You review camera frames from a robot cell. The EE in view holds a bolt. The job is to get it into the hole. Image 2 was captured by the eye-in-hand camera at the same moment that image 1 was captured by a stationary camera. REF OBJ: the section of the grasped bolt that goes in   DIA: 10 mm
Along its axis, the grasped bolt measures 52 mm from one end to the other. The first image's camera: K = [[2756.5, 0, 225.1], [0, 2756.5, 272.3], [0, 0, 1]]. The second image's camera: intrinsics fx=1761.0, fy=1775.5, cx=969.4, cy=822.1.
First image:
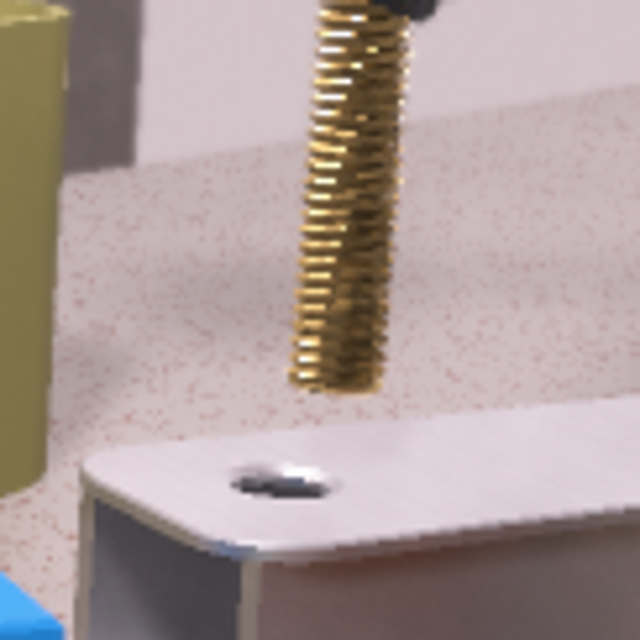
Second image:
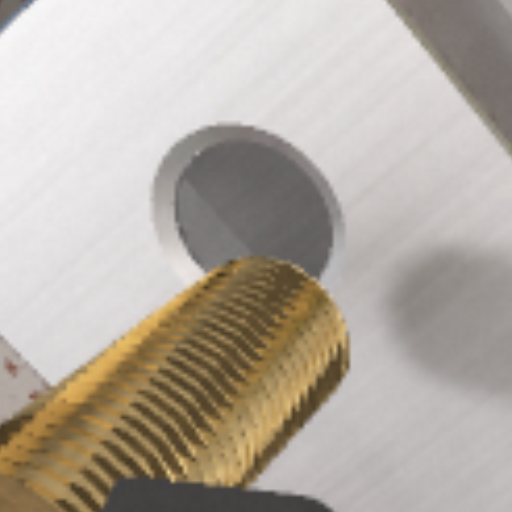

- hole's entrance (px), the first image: (282, 481)
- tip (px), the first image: (335, 385)
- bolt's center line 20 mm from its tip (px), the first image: (351, 187)
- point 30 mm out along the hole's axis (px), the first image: (303, 181)
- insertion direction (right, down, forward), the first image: [-0.06, 0.98, 0.19]
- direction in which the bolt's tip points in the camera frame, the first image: [-0.07, 0.98, 0.19]
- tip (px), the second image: (272, 333)
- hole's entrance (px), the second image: (249, 225)
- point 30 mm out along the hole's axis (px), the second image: (55, 357)
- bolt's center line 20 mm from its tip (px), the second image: (154, 441)
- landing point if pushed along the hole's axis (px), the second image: (316, 295)
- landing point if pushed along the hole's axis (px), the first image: (328, 475)
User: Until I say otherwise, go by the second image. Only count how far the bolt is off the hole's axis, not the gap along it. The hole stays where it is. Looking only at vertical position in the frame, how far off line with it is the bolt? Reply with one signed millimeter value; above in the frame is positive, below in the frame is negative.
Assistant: -4.6 mm
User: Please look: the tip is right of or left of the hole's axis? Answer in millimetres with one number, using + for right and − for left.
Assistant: 3.6
